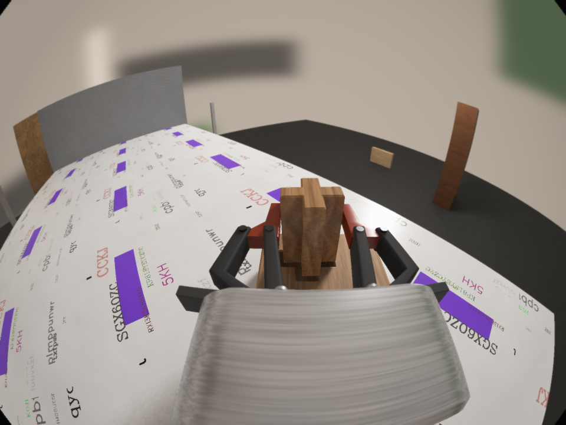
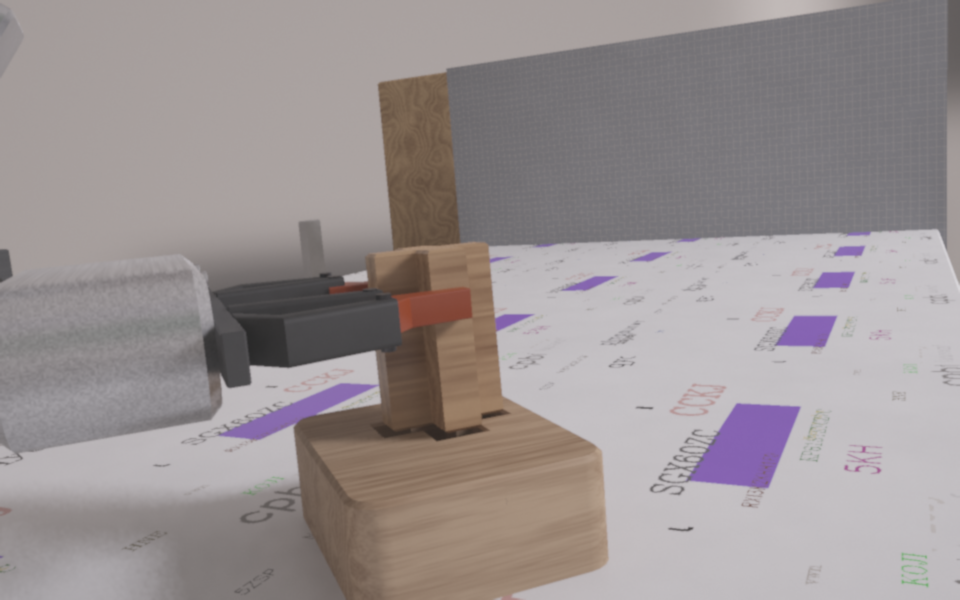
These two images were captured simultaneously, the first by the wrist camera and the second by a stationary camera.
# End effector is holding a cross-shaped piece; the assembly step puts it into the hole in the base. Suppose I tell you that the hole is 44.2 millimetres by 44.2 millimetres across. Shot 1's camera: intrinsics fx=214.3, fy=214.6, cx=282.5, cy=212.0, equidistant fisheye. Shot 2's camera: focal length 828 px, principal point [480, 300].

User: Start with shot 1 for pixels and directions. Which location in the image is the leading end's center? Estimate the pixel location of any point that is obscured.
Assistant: [309, 257]
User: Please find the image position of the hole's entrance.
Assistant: [306, 258]
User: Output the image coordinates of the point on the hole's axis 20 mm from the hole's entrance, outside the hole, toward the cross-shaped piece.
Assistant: [307, 239]
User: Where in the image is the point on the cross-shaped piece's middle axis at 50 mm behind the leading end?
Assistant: [311, 203]
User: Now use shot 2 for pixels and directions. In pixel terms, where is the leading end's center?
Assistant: [443, 418]
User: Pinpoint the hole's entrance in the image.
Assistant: [440, 419]
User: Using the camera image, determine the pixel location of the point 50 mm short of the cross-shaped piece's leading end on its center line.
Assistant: [429, 274]
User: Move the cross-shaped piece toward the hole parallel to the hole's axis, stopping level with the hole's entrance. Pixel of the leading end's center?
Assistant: [444, 420]
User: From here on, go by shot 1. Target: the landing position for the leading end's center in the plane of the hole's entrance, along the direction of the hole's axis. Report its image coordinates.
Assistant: [309, 257]
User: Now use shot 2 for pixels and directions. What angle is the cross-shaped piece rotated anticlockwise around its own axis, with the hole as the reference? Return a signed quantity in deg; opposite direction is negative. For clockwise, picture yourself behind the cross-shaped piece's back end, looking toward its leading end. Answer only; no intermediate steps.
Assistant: 0
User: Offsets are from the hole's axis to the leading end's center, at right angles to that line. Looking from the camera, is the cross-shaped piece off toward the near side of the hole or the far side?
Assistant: Near side
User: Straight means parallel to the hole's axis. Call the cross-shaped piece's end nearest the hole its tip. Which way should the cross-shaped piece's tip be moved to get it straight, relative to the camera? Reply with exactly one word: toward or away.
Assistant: away
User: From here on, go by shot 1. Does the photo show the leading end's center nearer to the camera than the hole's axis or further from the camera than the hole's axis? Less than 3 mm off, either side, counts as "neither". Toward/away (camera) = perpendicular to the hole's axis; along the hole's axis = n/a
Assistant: neither
